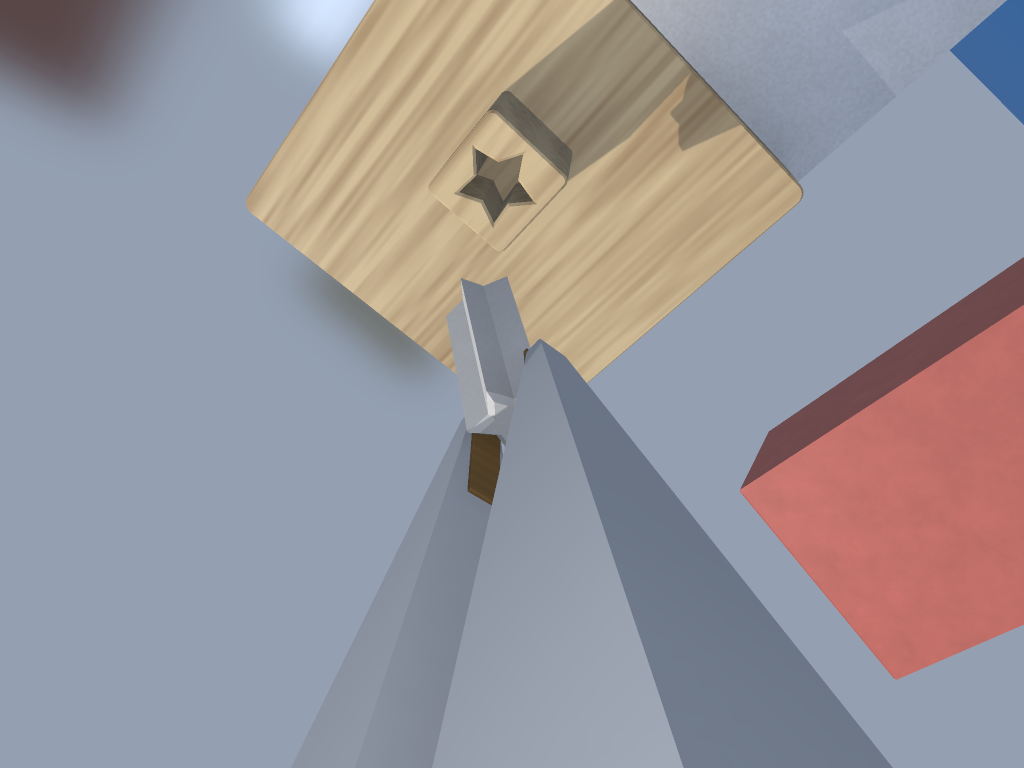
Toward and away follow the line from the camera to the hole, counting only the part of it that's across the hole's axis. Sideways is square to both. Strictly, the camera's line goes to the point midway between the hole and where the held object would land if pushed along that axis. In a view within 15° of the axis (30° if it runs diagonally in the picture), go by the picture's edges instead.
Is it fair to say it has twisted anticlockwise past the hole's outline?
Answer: Yes

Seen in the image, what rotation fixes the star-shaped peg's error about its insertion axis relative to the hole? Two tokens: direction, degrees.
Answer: clockwise 2

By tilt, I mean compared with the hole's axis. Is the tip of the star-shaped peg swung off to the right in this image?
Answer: No.

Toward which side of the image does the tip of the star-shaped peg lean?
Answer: Left

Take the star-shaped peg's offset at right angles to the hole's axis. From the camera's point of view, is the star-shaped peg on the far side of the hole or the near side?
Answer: The far side

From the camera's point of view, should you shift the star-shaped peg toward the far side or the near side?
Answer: The near side
